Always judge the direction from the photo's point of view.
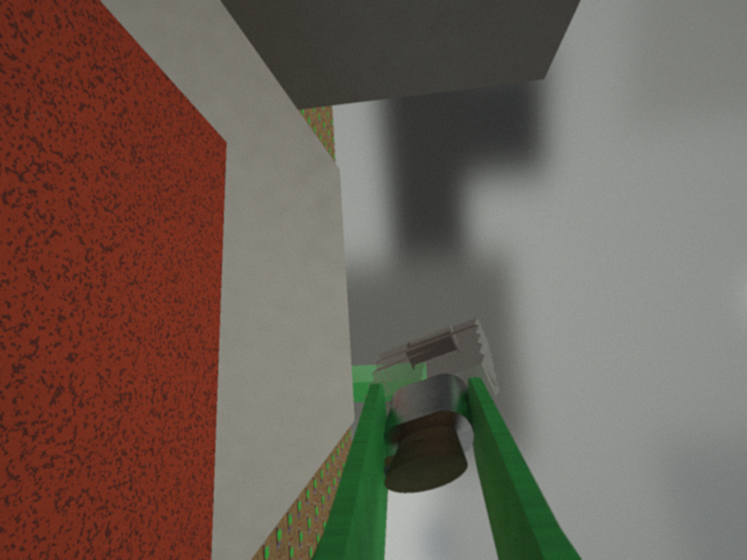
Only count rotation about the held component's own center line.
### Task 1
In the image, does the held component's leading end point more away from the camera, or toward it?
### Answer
Away
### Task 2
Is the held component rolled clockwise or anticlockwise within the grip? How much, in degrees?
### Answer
Anticlockwise, 19°
